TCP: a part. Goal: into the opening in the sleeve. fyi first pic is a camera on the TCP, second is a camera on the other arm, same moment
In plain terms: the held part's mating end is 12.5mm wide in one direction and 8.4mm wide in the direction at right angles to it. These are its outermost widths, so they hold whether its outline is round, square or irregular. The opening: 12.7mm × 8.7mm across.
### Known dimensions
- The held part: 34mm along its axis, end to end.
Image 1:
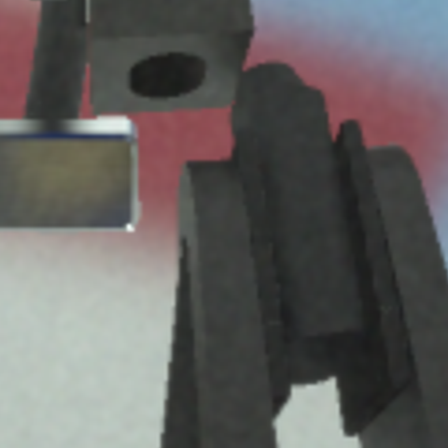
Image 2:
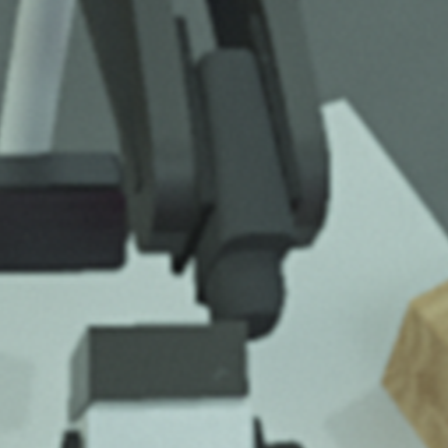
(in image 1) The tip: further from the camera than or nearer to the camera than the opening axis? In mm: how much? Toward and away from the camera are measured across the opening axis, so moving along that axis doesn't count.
4 mm further
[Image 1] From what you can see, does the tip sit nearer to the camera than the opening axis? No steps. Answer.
no
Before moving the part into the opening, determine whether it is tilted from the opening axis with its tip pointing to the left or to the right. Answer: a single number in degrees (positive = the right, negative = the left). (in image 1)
-2
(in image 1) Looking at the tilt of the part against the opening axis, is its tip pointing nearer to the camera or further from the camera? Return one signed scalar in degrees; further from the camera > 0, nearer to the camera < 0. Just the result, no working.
9
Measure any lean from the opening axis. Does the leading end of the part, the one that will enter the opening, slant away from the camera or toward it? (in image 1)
away
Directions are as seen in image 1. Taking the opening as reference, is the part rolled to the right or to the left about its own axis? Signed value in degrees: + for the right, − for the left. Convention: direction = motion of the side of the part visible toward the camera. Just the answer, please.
0
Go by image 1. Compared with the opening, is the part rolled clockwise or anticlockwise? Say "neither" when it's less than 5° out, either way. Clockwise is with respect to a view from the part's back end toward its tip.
neither
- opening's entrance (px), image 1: (167, 76)
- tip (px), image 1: (264, 85)
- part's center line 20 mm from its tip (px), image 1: (291, 238)
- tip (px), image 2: (249, 328)
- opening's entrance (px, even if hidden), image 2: (150, 343)
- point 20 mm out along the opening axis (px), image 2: (143, 184)
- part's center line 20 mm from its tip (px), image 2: (230, 181)
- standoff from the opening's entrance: 1 mm
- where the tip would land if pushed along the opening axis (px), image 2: (250, 336)
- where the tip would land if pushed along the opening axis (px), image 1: (263, 78)
